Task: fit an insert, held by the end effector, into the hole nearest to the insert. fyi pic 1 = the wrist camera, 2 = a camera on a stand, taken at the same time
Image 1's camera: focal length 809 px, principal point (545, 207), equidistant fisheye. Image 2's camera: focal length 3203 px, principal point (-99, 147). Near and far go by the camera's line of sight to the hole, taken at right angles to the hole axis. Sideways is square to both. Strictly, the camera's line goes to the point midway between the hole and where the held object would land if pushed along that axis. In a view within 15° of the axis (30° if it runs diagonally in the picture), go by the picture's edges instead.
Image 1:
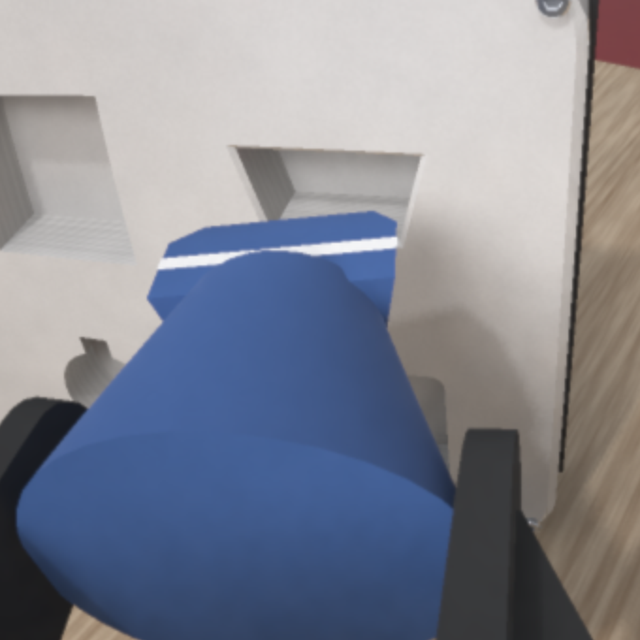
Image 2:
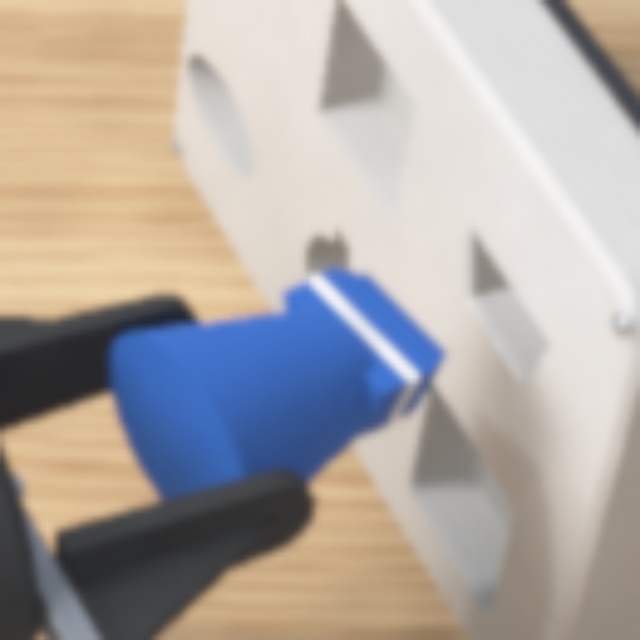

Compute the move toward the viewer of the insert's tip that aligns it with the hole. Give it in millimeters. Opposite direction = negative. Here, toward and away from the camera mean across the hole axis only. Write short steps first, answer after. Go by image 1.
Image 1: tip at (296, 255), hole at (328, 197)
Image 2: tip at (405, 335), hole at (501, 313)
Let g be the gap along the axis, d the offset away from image 1's camera, and s the offset to the right in image 1
s ≈ -0.4 mm
In image 1 it looks 9.3 mm out along the axis: 0.58 g + 0.81 d = 9.3
In image 2 it looks 18.5 mm out along the axis: 0.91 g + 0.41 d - 0.05 s = 18.5
Solving: g = 22.3 mm, d = -4.5 mm
Answer: -4.5
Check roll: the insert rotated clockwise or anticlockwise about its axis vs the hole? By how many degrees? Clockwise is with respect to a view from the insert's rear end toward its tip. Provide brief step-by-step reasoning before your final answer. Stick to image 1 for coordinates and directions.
Across its tip, its midline runs from (218, 262) to (377, 247)
Matched to the hole, that would run from (216, 258) to (378, 252)
So it's rolled about 4° anticlockwise
Answer: 4° anticlockwise
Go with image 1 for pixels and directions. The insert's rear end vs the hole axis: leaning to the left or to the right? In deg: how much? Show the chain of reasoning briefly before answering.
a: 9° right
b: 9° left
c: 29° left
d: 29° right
Tip at (296, 255)
50 mm back along its center line: (247, 557)
If it were straight, that would be at (161, 547)
The difference has a component of 81.9 px to the right
At about 10.29 px/mm, that's 81.9 / 10.29 = 8.0 mm
Its rear end leans asin(8.0 / 50) = 9° that way, so its tip points to the left
Answer: a
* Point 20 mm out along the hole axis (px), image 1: (292, 268)
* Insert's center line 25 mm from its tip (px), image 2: (298, 386)
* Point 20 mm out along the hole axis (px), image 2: (408, 339)
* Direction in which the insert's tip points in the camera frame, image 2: [0.86, -0.36, 0.37]
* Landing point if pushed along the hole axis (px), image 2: (509, 306)
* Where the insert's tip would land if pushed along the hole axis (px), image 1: (336, 176)
